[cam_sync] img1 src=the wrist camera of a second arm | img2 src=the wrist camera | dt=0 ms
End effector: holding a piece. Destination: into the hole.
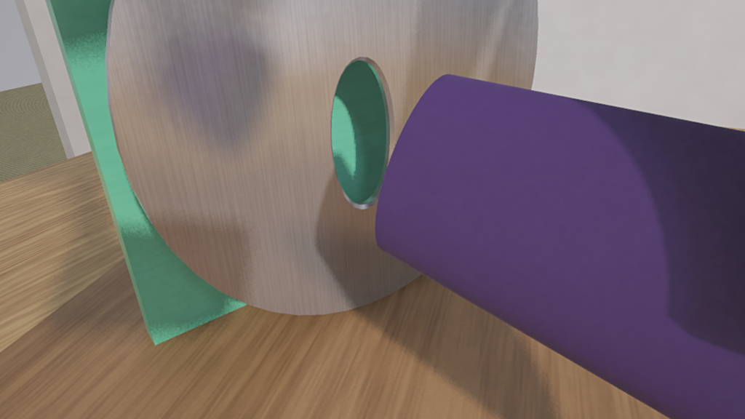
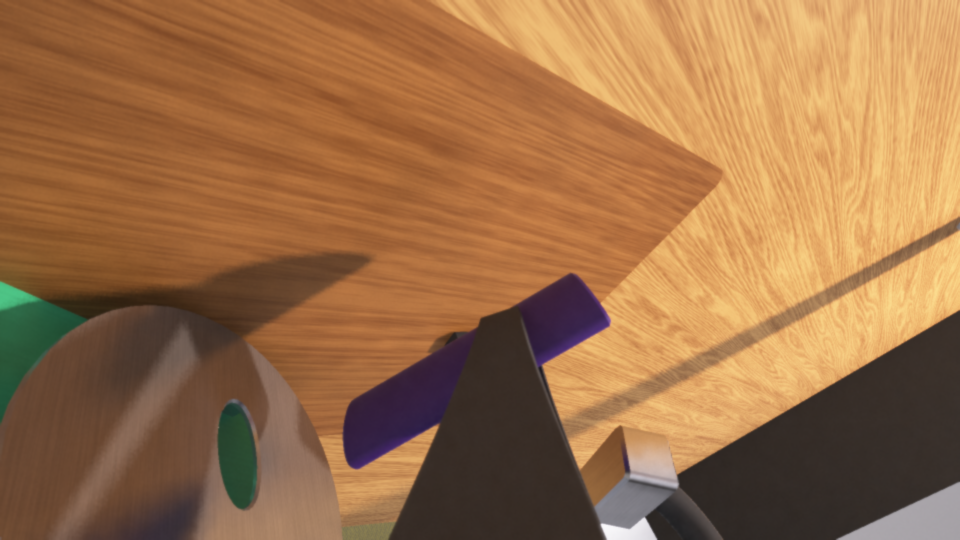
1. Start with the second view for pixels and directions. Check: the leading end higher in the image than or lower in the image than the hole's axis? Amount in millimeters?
14.2 mm lower

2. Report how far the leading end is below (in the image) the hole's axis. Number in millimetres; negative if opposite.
+14.2

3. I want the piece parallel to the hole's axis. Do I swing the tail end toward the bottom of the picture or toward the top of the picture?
down

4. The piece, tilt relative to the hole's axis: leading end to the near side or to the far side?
far side

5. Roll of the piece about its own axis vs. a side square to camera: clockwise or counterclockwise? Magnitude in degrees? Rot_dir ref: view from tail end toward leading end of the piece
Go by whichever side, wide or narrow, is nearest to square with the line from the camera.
32° counterclockwise

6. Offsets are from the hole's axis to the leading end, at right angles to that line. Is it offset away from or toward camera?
Away

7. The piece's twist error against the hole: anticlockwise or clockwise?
The twist error is clockwise.

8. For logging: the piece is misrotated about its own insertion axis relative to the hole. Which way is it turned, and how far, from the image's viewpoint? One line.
clockwise 30 degrees

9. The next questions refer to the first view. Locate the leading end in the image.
(413, 163)

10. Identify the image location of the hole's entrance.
(364, 137)

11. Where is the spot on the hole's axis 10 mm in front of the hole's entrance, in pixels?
(387, 146)

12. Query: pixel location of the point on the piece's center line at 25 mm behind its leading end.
(519, 203)

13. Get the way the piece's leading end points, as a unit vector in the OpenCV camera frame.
[-0.64, -0.33, 0.69]

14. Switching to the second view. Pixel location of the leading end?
(354, 432)

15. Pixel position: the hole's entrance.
(240, 451)

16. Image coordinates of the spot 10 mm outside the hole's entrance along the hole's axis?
(263, 438)

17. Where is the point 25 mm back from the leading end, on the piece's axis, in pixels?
(410, 400)

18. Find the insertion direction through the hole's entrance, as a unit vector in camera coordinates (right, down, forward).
[-0.88, 0.48, 0.05]

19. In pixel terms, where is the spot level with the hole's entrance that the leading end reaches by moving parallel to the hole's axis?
(270, 477)

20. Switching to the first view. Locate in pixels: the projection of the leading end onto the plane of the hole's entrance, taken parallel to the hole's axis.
(313, 124)
